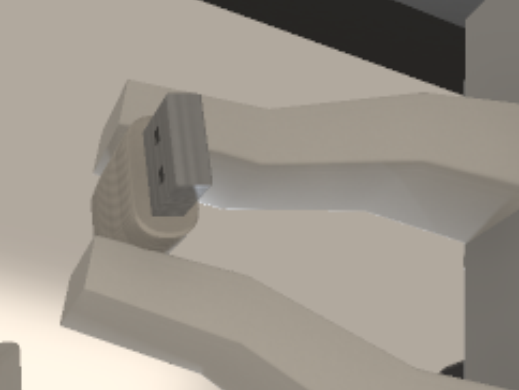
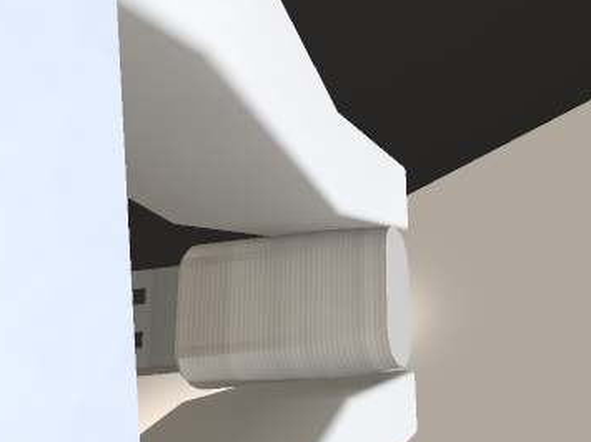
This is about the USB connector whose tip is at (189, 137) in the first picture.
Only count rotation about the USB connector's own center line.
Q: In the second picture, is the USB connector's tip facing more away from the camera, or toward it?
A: Away
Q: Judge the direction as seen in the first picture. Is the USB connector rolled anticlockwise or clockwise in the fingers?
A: Anticlockwise
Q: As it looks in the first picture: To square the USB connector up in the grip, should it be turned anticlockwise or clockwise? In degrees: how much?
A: 17° clockwise
